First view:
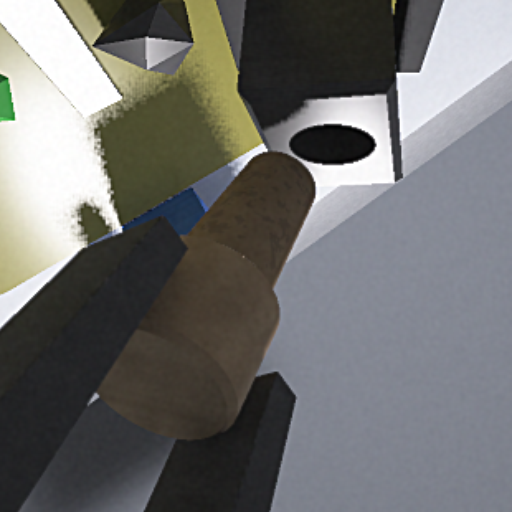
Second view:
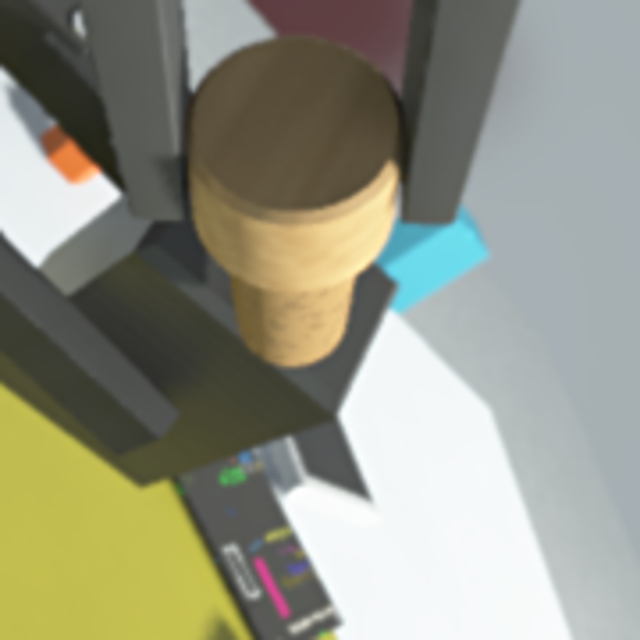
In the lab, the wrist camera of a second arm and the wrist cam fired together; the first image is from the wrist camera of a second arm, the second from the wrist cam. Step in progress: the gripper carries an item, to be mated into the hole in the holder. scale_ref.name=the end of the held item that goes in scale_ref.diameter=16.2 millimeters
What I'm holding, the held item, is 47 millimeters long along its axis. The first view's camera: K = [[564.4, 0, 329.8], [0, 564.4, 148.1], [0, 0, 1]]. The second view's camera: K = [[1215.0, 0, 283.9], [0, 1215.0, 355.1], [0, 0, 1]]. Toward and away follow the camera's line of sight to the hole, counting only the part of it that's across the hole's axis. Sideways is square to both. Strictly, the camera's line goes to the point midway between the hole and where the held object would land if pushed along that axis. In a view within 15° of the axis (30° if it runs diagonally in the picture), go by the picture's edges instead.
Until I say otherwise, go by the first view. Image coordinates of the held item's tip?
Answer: x=279, y=184
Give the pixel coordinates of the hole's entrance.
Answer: x=332, y=146
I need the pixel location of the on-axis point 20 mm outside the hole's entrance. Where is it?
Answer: x=332, y=246
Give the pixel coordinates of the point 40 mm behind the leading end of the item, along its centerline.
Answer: x=177, y=344
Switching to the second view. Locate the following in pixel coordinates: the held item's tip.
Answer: x=291, y=315
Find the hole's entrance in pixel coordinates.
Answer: x=281, y=258
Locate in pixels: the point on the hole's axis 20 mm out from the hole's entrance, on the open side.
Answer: x=366, y=210
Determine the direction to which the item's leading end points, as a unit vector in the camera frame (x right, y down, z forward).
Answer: [0.00, 0.38, 0.92]
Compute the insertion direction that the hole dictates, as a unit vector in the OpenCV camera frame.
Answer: [-0.56, 0.25, 0.79]
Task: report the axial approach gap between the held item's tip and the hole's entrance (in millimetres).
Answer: 6.1 mm
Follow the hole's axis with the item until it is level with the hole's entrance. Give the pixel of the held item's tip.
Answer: x=266, y=327
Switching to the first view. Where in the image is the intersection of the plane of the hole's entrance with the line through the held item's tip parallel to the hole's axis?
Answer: x=281, y=156
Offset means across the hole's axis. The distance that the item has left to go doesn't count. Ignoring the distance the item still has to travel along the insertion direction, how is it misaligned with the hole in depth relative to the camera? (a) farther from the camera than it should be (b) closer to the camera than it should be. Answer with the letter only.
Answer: a
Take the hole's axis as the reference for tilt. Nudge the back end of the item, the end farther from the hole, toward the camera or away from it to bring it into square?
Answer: Away from it
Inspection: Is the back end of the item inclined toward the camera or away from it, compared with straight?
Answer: The back end is inclined 30° toward the camera.
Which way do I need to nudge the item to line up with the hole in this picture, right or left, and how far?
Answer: Right, 10.0 mm
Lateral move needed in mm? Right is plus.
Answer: 10.0 mm
